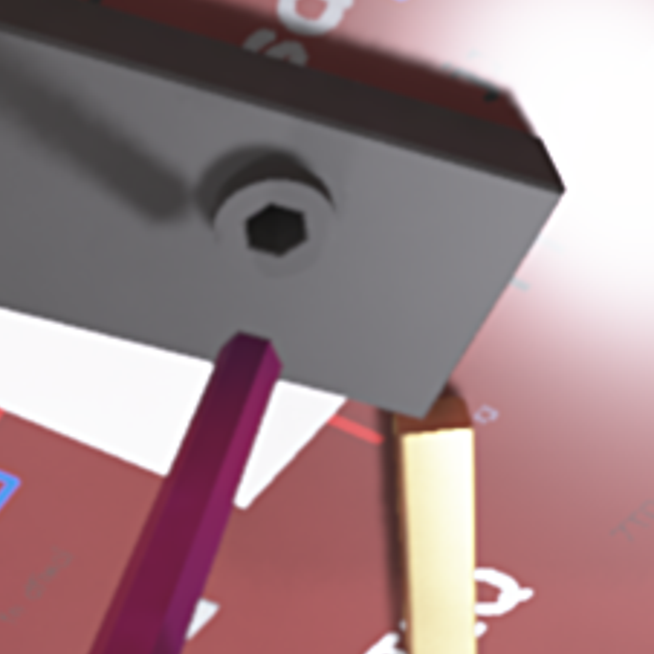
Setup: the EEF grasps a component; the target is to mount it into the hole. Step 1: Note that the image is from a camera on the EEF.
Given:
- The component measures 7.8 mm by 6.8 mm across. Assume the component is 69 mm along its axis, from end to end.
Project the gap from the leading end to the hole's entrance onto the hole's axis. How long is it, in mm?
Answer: 11.0 mm

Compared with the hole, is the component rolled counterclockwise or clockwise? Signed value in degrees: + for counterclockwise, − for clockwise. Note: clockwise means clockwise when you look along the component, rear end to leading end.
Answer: +16

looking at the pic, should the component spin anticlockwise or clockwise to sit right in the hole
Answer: clockwise

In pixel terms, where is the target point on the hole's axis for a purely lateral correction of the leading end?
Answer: x=284, y=292

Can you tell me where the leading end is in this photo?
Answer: x=252, y=355

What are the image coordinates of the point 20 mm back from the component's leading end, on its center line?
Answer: x=206, y=472

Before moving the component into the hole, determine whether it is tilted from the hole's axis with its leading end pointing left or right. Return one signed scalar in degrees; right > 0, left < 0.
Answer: +18

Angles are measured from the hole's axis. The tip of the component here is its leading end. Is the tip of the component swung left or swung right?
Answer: It's swung right.

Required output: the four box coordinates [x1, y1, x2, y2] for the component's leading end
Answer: [226, 332, 278, 377]

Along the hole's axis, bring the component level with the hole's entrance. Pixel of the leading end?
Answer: x=245, y=290

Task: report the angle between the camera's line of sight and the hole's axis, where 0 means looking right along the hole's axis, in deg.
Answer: 40

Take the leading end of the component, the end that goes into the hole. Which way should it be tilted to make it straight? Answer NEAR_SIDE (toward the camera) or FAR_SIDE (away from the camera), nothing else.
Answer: NEAR_SIDE

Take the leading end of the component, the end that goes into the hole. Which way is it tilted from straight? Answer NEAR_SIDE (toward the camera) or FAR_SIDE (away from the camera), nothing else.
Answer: FAR_SIDE

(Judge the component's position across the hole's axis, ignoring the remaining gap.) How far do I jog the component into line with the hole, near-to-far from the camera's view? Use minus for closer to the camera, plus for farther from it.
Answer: -9.2 mm

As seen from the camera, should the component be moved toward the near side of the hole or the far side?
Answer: near
